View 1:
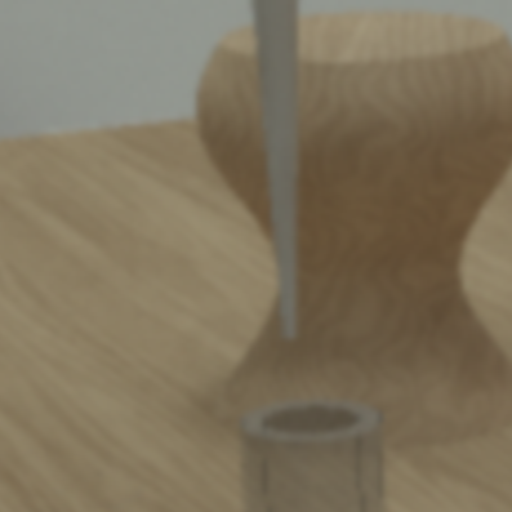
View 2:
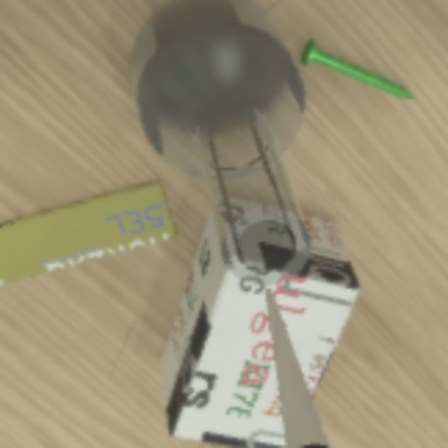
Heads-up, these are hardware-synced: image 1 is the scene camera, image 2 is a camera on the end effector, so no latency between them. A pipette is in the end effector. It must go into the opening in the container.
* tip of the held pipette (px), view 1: (289, 337)
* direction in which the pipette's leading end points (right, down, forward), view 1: [0.04, 0.97, 0.24]
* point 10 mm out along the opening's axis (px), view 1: (307, 331)
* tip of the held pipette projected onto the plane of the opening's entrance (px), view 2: (260, 262)
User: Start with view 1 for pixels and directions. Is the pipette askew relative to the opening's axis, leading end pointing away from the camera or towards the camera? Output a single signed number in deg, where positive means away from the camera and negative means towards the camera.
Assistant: -2.1
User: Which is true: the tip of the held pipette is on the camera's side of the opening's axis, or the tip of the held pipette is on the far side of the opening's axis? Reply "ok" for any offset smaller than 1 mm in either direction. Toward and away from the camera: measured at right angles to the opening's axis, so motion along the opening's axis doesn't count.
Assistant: camera's side
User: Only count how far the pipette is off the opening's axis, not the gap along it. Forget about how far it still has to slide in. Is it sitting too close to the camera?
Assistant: Yes
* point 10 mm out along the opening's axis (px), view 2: (274, 275)
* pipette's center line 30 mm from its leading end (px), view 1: (278, 61)
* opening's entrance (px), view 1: (311, 419)
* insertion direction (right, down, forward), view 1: [0.04, 0.96, 0.27]
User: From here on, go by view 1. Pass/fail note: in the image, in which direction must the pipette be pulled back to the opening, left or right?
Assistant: Right
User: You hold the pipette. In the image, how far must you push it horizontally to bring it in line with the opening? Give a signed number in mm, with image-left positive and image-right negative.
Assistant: -2.0 mm
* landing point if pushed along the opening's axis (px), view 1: (292, 427)
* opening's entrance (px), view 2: (266, 246)
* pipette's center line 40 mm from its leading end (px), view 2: (303, 429)
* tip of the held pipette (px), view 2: (268, 291)
